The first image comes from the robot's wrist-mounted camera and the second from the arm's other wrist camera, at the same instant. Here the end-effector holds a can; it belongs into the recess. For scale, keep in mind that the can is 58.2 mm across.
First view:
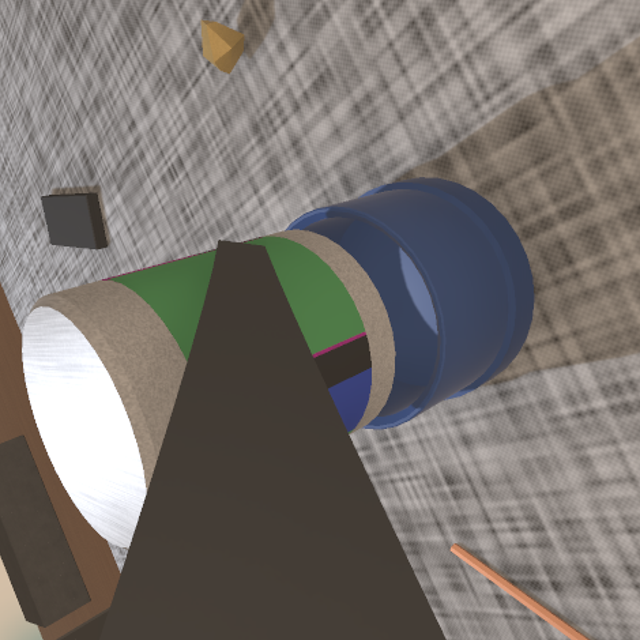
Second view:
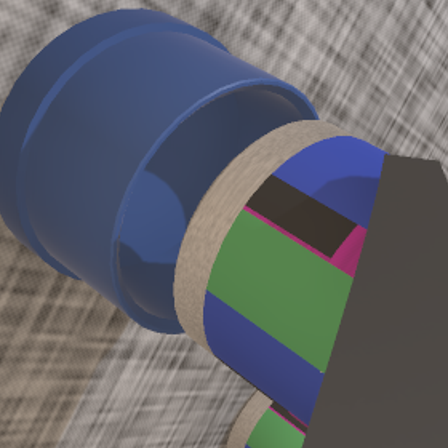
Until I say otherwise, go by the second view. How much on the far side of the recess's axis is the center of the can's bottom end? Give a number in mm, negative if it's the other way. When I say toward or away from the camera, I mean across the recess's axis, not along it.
0.5
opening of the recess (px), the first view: (342, 322)
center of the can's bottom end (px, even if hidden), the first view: (312, 332)
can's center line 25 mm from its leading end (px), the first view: (244, 360)
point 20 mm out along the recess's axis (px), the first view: (292, 342)
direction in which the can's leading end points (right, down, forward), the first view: [0.78, -0.29, 0.56]
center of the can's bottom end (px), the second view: (269, 235)
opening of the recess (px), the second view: (232, 214)
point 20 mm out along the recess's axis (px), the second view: (293, 253)
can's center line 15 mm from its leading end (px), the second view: (317, 266)
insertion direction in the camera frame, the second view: [-0.78, -0.47, 0.41]
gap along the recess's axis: 11.6 mm
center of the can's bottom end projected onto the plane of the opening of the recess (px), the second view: (234, 213)
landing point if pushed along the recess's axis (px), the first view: (340, 320)
